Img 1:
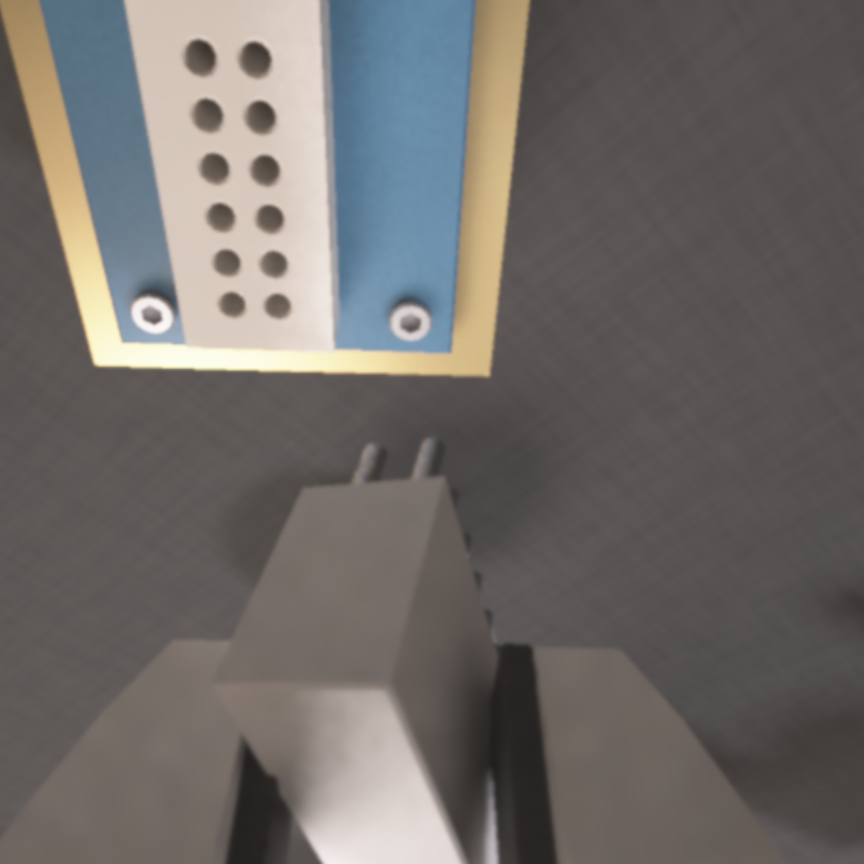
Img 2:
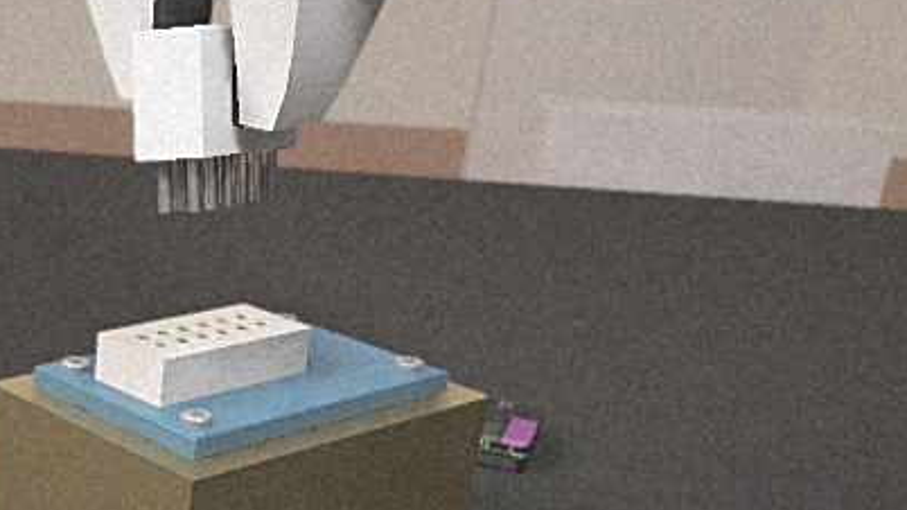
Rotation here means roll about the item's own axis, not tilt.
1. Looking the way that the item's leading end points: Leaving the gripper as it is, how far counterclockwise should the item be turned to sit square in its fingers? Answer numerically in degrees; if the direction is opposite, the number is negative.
-17

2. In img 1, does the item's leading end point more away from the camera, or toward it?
Away
